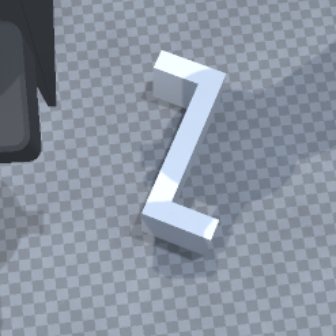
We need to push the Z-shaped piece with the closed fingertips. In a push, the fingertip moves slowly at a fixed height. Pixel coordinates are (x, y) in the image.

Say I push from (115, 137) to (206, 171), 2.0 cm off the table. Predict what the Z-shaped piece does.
It slides, and turns counterclockwise by about 20° (seen from above).
